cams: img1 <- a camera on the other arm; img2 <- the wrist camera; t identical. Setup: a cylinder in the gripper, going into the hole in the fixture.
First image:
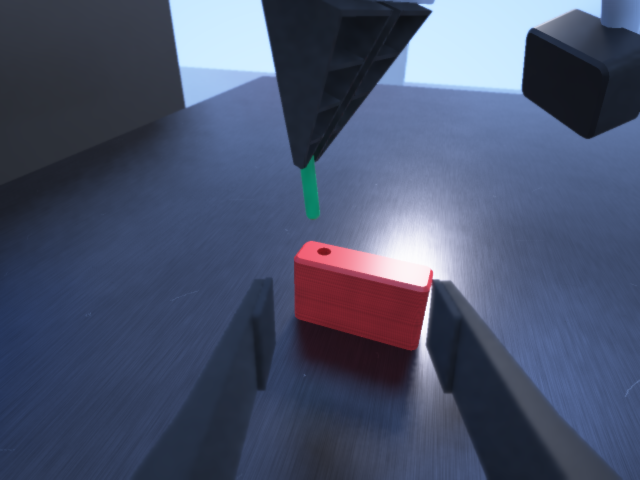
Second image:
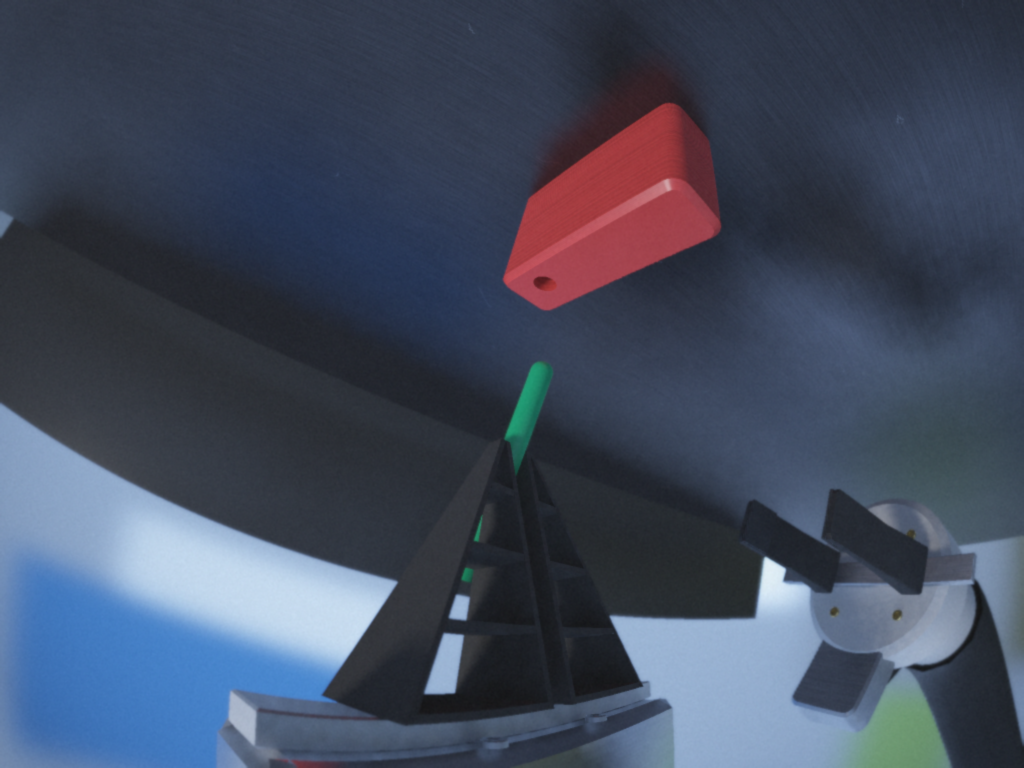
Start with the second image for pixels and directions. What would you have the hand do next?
Swing the cylinder's tail end 7° to the right and 6° nearer to the camera, pivoting on its tip. Shift the cylinder 5.1 mm to the left and 6.8 mm nearer to the camera. Then slide it straight in.
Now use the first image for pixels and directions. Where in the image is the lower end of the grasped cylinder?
[313, 219]
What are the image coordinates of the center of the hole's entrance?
[324, 251]
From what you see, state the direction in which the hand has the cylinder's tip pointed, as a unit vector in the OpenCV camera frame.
[0.10, 0.89, 0.44]
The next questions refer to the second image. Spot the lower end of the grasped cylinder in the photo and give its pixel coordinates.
[545, 362]
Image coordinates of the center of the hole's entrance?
[544, 283]
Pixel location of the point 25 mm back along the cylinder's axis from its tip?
[514, 446]
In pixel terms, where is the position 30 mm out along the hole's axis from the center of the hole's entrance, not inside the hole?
[522, 375]
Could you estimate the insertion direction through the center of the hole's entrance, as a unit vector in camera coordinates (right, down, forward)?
[0.23, -0.89, 0.38]
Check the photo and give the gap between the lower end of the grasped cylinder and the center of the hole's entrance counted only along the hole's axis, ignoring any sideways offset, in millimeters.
21.5
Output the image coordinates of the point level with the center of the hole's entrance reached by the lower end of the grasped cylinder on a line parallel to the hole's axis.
[558, 300]
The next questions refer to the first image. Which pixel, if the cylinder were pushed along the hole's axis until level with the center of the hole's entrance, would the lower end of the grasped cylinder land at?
[313, 258]
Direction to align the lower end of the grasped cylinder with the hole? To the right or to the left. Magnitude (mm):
5.2 mm right
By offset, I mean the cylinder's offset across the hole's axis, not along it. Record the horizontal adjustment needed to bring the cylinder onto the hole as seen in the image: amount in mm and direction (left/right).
5.2 mm right
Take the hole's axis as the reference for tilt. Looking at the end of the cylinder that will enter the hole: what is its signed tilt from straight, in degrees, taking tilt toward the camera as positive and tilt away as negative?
5°
